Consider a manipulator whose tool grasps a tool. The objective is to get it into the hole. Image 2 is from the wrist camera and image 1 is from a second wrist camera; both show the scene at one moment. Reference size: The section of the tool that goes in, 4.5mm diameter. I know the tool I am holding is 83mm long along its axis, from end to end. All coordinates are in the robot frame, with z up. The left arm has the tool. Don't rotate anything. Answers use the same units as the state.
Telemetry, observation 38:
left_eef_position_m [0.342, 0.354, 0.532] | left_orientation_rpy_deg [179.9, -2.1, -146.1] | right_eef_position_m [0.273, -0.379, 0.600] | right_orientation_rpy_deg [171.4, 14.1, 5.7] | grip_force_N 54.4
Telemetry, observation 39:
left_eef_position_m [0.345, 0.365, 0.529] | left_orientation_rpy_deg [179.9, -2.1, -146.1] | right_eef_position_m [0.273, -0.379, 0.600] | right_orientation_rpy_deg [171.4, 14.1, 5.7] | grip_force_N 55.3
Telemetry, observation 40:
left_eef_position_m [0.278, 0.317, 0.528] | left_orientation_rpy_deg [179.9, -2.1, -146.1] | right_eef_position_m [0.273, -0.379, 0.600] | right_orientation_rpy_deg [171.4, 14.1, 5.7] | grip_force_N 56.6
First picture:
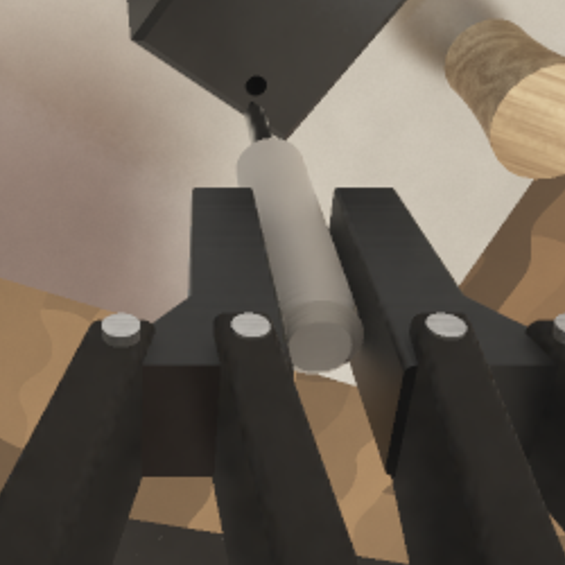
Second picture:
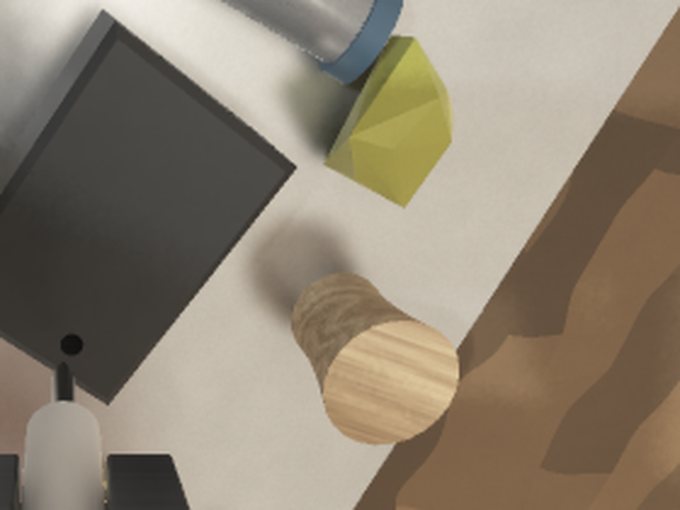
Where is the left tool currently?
[0.278, 0.317, 0.528]
